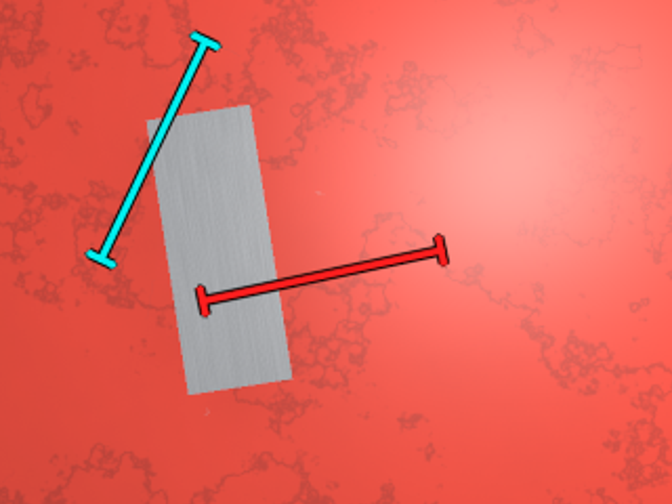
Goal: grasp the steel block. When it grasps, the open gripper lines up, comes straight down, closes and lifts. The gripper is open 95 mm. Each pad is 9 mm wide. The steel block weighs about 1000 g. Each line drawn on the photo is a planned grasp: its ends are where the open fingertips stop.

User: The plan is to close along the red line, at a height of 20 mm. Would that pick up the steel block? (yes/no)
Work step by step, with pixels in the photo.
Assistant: Open fingertips: (202, 301) and (441, 250)
Way in: a finger hits the steel block at (200, 312).
Answer: no
